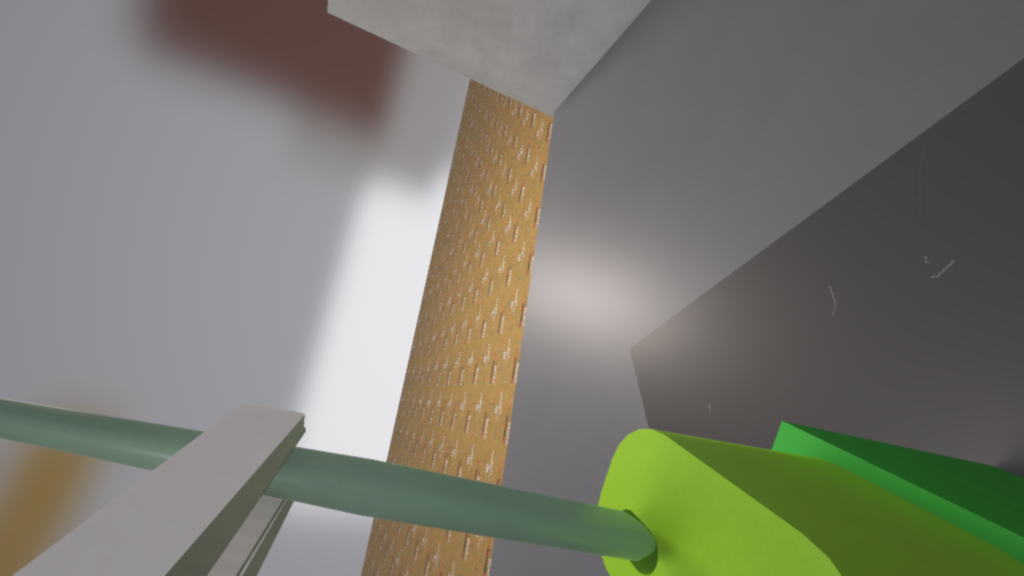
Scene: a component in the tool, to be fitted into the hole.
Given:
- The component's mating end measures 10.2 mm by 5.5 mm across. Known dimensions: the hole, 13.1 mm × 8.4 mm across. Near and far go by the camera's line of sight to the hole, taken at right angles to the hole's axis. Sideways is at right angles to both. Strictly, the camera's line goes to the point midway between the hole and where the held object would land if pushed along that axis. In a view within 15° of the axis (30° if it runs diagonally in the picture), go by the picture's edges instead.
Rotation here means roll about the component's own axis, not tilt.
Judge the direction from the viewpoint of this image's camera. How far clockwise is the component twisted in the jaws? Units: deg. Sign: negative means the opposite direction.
-15
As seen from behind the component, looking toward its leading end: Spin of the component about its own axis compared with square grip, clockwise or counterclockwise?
Counterclockwise
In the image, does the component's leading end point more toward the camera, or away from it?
Away
